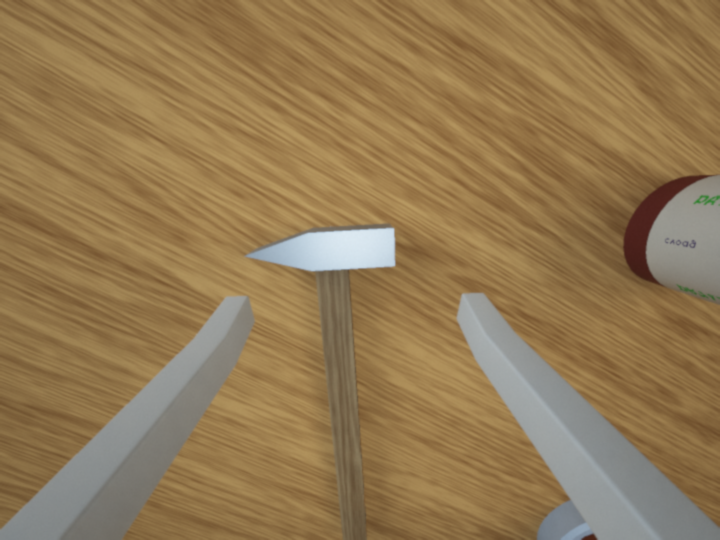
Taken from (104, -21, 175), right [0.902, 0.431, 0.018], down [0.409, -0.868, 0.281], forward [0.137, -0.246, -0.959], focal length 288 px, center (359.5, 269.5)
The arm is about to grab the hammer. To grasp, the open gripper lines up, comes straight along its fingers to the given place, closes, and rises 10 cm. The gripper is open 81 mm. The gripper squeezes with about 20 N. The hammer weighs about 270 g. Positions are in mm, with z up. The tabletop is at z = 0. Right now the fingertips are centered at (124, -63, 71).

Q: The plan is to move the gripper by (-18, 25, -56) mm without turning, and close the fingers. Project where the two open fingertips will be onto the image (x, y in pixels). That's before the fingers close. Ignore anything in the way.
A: (272, 215) and (420, 214)

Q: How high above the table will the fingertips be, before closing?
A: 15 mm

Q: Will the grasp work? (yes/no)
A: no

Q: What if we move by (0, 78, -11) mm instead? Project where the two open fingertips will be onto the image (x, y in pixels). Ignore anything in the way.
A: (336, 114) and (560, 113)

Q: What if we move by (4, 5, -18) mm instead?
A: (278, 287) and (458, 285)

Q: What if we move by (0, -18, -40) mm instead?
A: (266, 306) and (416, 304)
